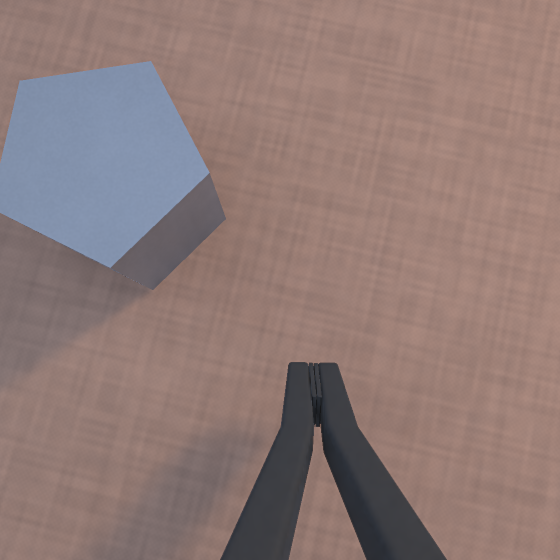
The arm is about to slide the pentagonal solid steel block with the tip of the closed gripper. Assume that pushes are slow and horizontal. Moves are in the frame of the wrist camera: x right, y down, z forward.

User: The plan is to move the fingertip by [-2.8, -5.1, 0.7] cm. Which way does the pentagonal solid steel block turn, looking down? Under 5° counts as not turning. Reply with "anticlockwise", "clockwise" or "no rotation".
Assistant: anticlockwise

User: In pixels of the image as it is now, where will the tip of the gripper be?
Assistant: [210, 185]
